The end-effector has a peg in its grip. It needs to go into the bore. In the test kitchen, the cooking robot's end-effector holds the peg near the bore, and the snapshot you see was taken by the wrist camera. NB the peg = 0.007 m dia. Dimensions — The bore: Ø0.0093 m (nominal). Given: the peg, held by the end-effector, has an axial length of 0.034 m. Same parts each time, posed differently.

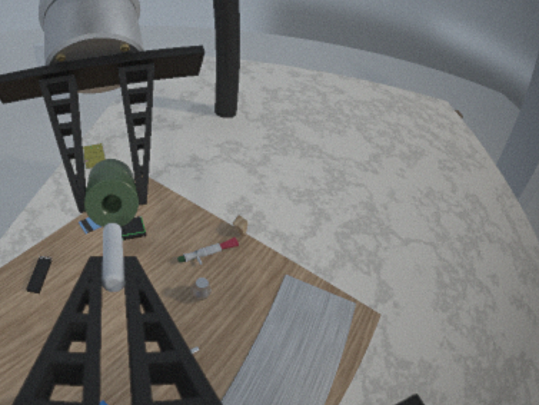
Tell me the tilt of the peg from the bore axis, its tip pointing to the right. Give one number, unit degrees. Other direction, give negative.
0
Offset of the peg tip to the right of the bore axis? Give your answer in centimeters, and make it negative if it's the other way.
0.00
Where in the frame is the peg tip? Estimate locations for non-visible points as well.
(112, 229)

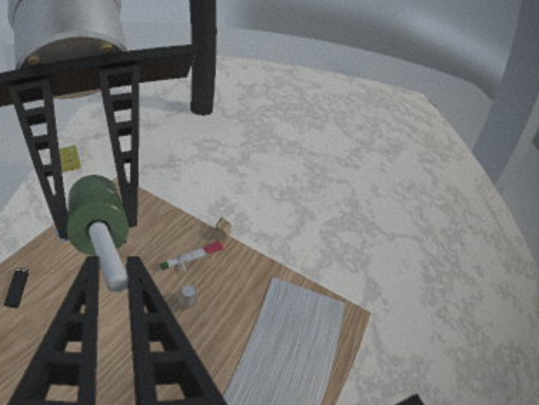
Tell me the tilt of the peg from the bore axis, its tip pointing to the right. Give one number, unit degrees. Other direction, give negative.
-7
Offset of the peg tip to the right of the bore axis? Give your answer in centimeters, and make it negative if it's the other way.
0.00
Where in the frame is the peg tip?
(97, 229)

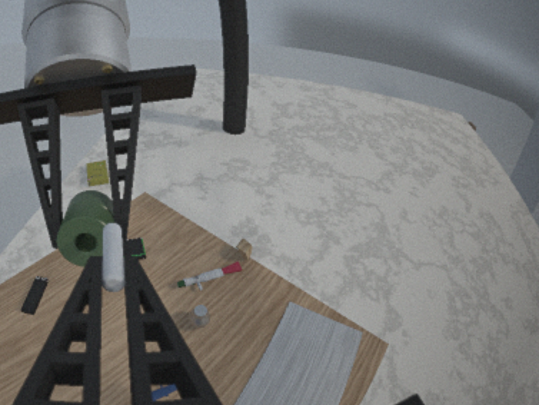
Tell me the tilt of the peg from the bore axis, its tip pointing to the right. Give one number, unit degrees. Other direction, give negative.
-3
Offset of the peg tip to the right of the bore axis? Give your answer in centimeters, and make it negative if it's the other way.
0.99
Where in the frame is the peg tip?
(112, 229)

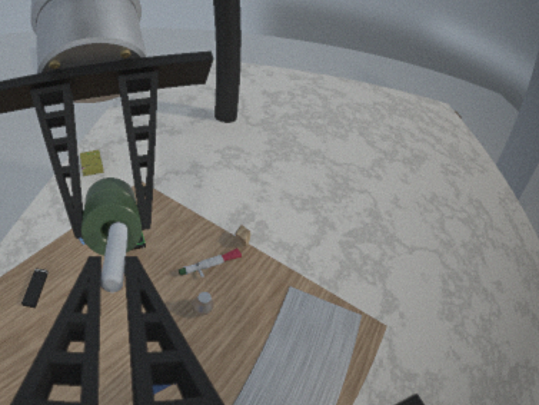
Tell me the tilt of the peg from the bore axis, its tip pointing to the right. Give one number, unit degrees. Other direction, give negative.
6
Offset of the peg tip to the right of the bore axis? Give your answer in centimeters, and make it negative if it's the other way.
0.28
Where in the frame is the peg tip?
(118, 229)

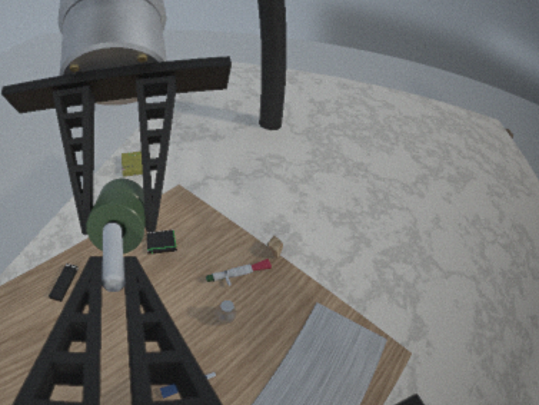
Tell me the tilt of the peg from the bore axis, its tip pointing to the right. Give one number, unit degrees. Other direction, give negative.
-9
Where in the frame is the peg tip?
(112, 229)

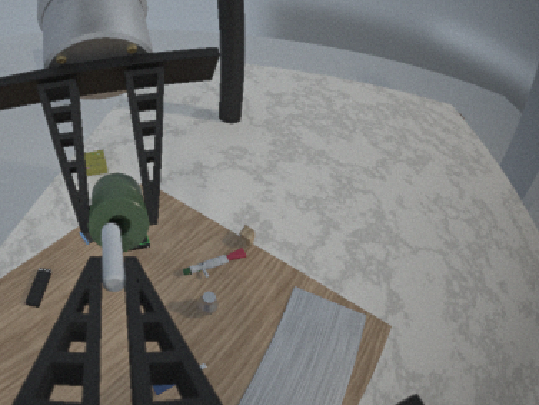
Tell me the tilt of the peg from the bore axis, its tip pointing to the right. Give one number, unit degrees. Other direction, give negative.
-1
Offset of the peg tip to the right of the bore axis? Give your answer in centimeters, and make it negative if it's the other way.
-0.32
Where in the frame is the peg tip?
(110, 229)
